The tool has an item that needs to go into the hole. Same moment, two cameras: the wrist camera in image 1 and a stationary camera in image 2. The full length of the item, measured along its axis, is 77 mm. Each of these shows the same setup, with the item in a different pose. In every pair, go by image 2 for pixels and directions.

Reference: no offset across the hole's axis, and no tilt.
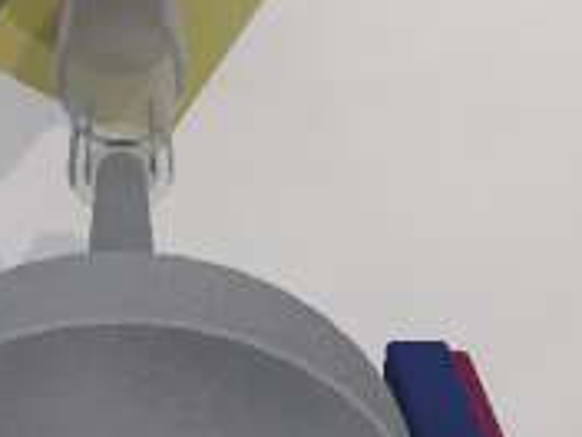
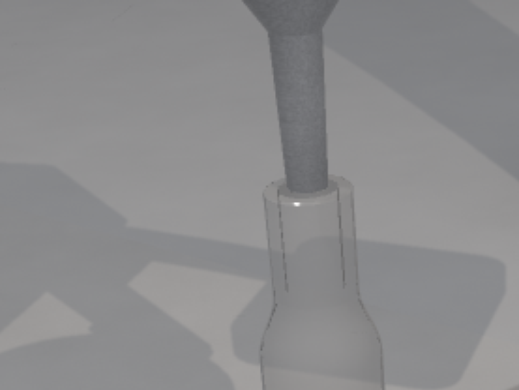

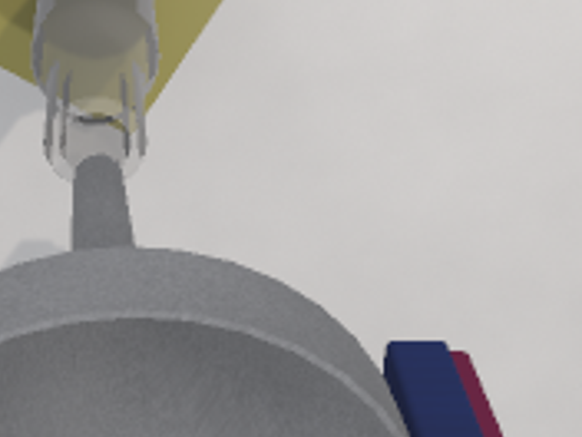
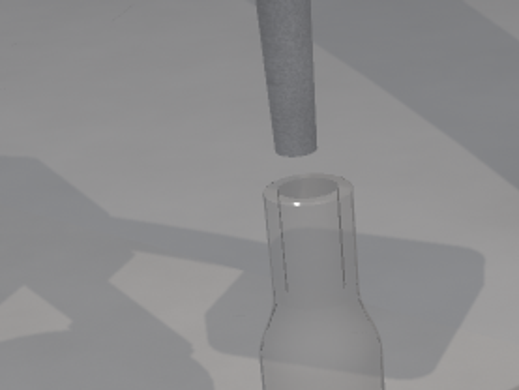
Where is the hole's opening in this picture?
(307,187)
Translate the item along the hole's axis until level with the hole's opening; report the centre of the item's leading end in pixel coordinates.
(299,188)
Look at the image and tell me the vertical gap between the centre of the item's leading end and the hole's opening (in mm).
7.6 mm

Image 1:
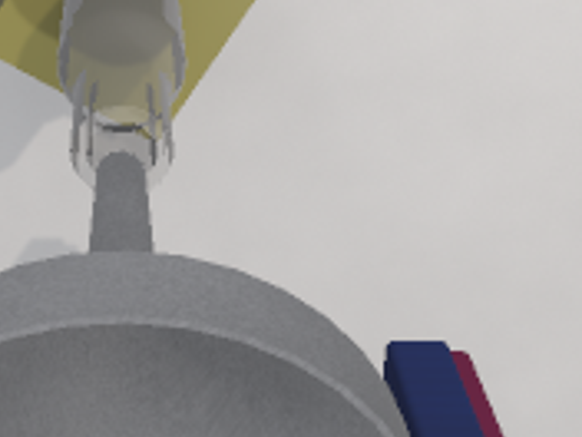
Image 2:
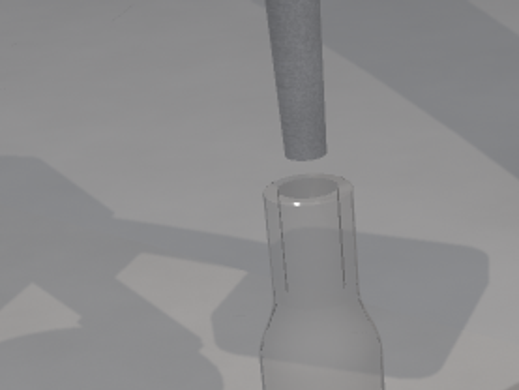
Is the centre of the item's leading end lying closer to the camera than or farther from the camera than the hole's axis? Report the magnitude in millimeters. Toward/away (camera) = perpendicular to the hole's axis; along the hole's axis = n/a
farther, 0.1 mm
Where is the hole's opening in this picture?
(307,187)
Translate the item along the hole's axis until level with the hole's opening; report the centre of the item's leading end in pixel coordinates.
(308,187)
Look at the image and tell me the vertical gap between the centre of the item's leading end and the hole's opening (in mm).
6.6 mm

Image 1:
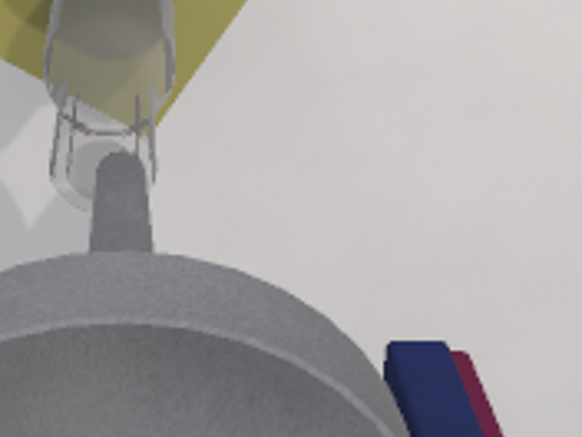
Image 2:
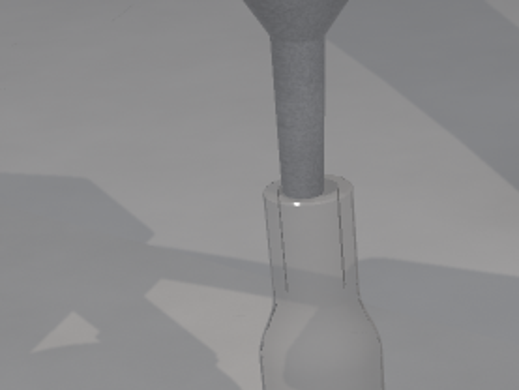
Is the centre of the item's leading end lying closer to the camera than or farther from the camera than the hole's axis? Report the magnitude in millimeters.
closer, 2.8 mm
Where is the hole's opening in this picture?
(307,187)
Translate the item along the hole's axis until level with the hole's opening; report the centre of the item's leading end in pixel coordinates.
(303,193)
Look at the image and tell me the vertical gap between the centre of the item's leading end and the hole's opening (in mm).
0.4 mm

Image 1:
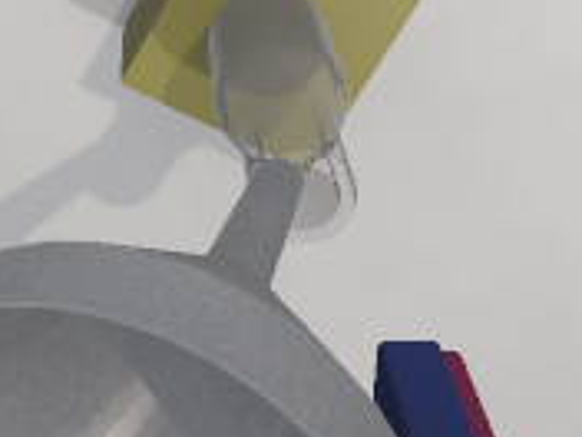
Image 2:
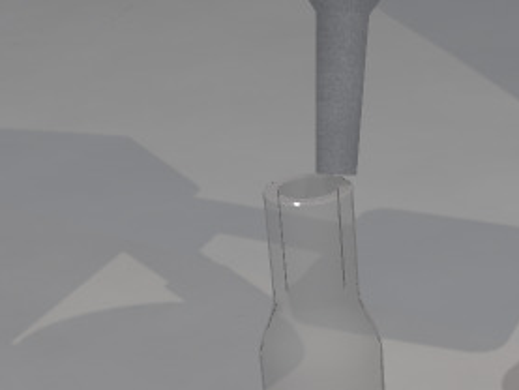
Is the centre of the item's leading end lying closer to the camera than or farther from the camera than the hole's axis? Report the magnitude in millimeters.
farther, 2.2 mm
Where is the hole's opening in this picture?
(307,187)
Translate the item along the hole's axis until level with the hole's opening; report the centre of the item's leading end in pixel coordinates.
(336,182)
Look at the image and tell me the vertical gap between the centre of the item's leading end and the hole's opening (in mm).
1.5 mm
